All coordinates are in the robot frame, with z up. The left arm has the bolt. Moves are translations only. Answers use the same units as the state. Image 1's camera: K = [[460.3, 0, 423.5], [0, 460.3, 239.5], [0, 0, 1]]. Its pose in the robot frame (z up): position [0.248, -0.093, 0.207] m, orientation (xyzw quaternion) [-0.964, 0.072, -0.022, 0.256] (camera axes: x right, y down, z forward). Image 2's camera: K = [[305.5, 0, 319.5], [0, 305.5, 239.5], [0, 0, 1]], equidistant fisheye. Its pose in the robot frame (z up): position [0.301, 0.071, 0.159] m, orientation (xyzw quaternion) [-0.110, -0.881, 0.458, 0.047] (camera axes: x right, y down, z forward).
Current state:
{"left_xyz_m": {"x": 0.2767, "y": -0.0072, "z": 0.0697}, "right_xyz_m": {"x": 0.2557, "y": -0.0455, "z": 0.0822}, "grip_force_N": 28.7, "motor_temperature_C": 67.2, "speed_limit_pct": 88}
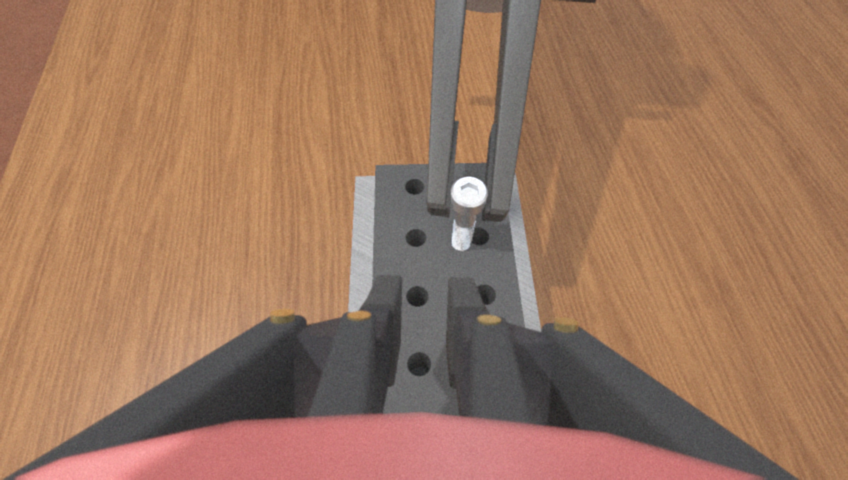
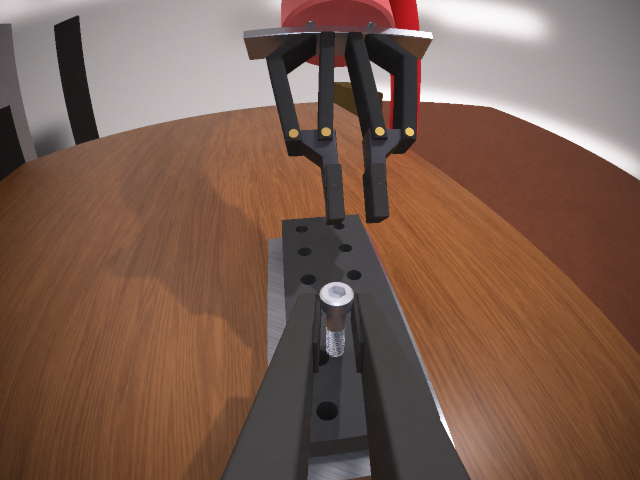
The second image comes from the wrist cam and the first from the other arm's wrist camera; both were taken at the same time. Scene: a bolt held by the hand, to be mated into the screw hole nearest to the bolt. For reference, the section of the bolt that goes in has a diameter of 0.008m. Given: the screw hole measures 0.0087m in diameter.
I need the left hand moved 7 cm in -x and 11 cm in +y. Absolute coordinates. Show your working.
Now at {"x": 0.2767, "y": -0.0072, "z": 0.0697}
Move by {"x": -0.0700, "y": 0.1100, "z": 0.0000}
x: 0.2767 - 0.0700 = 0.2067
y: -0.0072 + 0.1100 = 0.1028
z: 0.0697 + 0.0000 = 0.0697
Final answer: {"x": 0.2067, "y": 0.1028, "z": 0.0697}
